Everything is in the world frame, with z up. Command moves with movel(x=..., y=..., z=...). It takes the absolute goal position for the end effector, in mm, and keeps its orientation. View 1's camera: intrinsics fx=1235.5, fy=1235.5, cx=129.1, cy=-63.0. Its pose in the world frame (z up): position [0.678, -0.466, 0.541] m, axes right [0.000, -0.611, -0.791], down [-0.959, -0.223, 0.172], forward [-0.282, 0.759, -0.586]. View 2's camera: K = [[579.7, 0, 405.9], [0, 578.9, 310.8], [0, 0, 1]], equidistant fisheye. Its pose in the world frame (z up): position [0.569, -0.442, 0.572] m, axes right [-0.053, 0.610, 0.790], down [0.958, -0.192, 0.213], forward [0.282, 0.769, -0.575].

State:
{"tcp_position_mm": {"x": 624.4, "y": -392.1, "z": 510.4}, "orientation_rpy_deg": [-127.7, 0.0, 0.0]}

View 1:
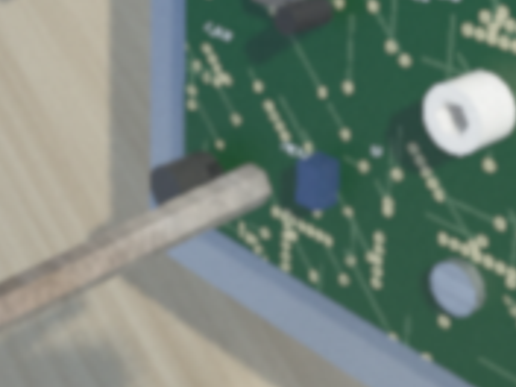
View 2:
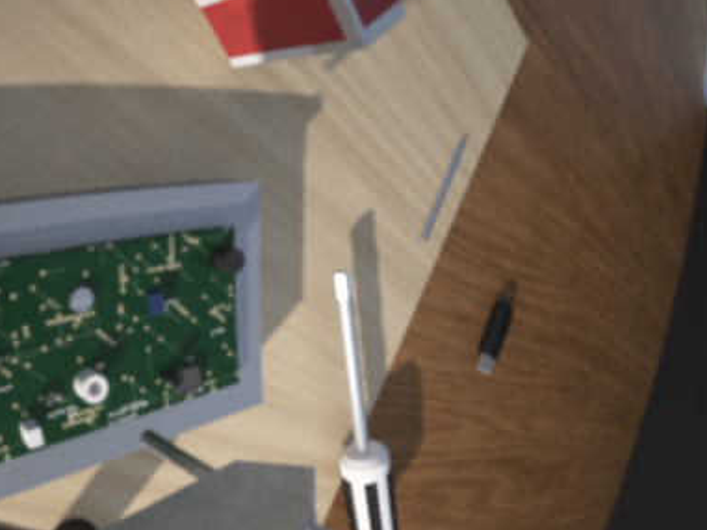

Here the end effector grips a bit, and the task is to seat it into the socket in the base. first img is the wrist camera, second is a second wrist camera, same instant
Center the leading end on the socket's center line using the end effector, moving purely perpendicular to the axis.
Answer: movel(x=622.9, y=-392.0, z=510.4)
